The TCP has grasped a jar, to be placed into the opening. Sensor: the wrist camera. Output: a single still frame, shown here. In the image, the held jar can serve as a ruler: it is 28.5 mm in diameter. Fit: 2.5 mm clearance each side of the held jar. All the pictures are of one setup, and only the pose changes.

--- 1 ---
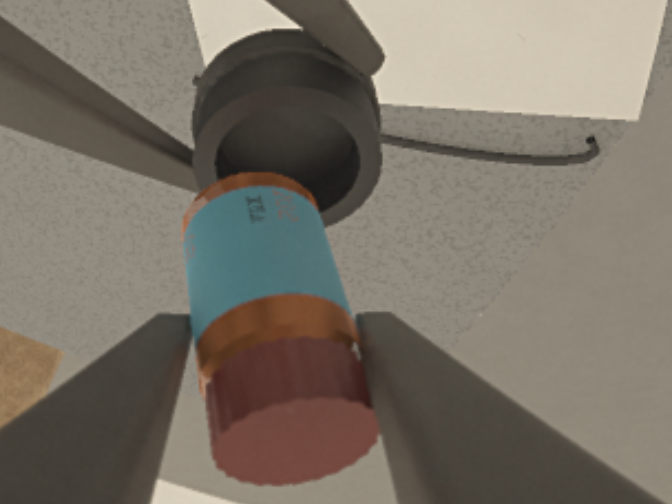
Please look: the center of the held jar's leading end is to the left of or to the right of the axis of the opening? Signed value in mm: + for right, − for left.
-8
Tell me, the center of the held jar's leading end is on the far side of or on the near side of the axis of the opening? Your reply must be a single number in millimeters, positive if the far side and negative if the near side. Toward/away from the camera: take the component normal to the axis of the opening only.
-2
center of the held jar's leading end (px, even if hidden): [249, 219]
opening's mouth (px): [287, 166]

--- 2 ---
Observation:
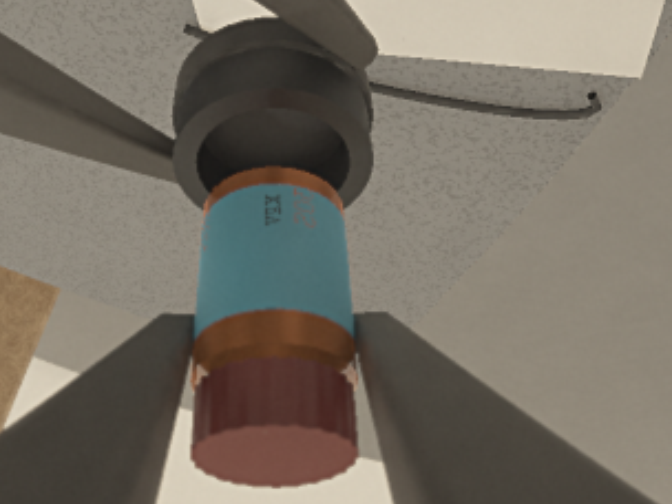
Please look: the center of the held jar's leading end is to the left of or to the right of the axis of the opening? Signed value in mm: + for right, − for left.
0
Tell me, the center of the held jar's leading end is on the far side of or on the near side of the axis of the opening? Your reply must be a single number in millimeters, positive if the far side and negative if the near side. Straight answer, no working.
0
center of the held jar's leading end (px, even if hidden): [273, 208]
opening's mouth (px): [273, 166]

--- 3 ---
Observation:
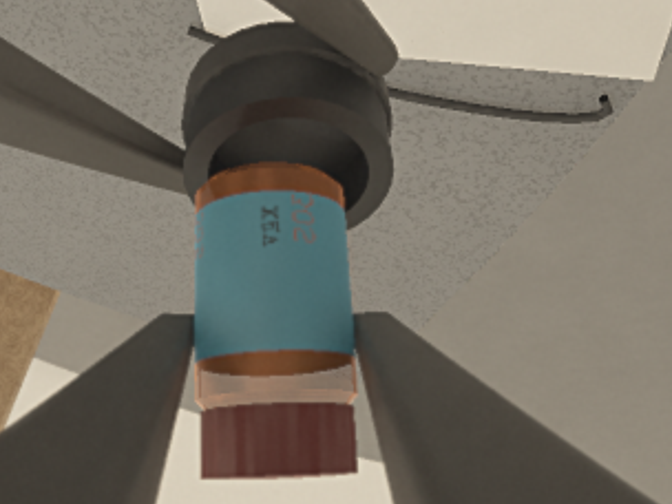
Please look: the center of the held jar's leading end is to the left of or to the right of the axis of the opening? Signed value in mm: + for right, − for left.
-4
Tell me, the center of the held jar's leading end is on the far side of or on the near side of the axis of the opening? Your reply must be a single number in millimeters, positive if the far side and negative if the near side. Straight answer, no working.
-5
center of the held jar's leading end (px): [268, 188]
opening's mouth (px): [288, 178]

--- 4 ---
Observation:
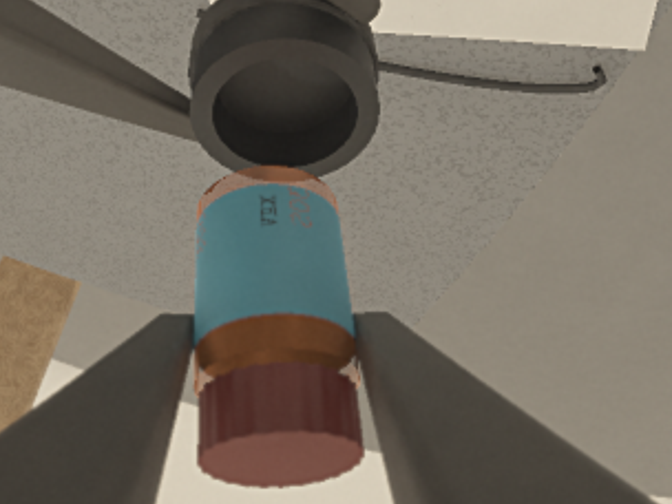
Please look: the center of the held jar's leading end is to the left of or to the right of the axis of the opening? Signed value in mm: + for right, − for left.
-4
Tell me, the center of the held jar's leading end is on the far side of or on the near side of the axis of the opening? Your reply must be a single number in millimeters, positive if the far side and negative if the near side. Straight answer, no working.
1
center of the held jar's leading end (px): [267, 206]
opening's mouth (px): [285, 116]

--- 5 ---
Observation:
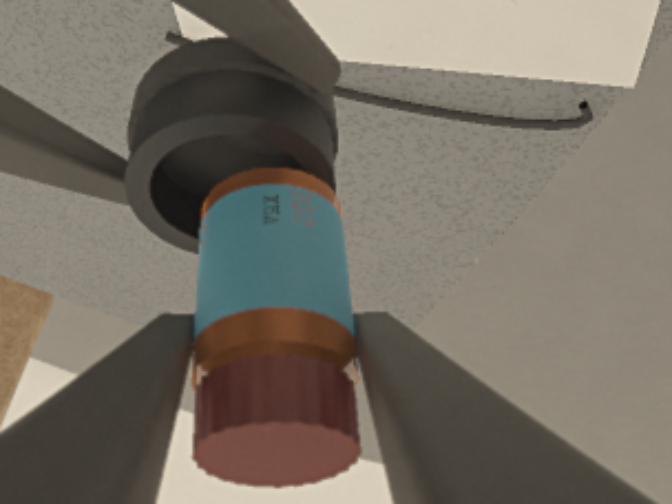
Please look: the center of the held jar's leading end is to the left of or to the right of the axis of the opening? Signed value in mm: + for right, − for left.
9
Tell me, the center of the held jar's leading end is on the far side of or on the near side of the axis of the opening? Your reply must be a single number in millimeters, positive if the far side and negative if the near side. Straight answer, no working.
2
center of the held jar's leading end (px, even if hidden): [271, 210]
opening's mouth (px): [230, 194]

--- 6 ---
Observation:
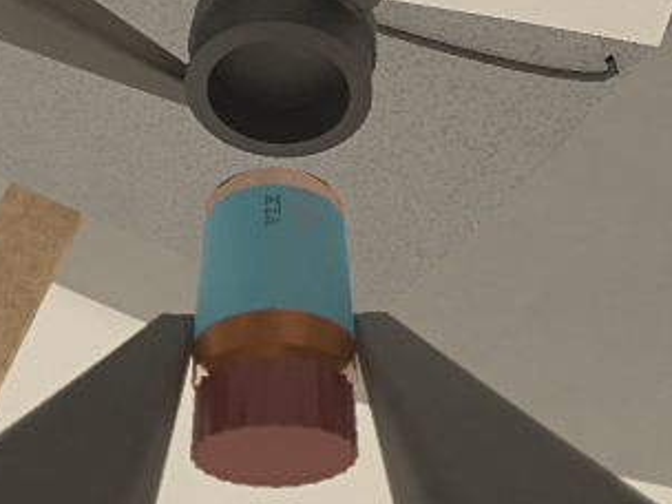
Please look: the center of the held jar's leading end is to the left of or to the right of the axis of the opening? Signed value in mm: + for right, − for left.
1
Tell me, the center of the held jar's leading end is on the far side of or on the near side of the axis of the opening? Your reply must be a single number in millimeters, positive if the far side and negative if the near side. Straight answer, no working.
2
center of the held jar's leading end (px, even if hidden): [273, 208]
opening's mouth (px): [277, 95]

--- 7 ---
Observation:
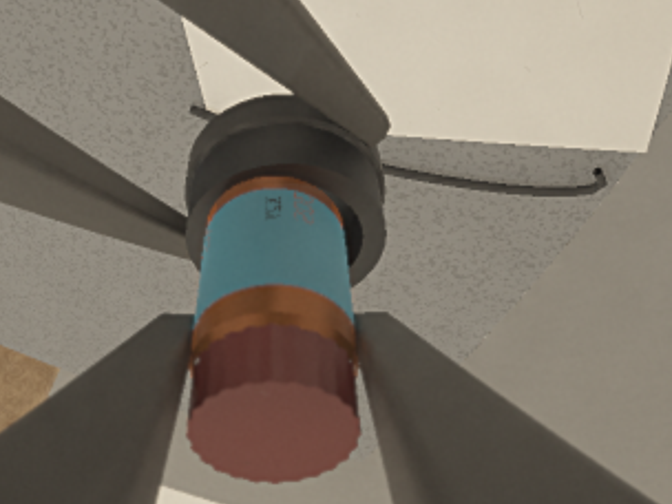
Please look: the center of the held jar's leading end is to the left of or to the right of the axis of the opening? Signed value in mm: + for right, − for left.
-2
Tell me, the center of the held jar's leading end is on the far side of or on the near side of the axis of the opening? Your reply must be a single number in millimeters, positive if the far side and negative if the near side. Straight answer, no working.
-6
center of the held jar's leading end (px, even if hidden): [274, 227]
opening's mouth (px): [286, 241]
